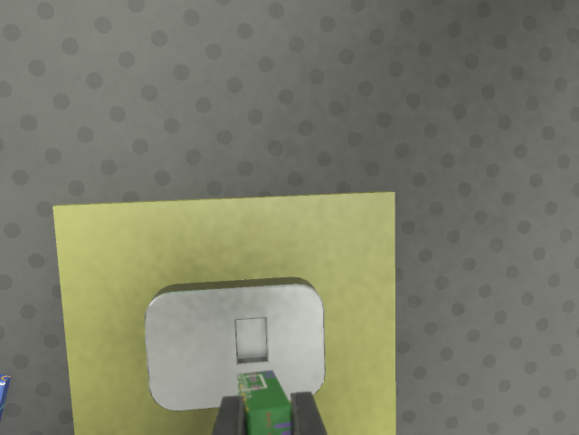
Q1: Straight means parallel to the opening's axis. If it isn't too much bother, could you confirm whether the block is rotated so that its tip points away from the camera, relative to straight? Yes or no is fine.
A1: Yes
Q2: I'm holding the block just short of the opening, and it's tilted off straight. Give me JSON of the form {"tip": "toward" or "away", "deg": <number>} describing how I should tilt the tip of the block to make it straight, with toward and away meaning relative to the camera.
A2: {"tip": "toward", "deg": 8}
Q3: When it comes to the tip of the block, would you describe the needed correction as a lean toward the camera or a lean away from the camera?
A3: Toward
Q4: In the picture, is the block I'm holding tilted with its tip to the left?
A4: Yes
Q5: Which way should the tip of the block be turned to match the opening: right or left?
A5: Right
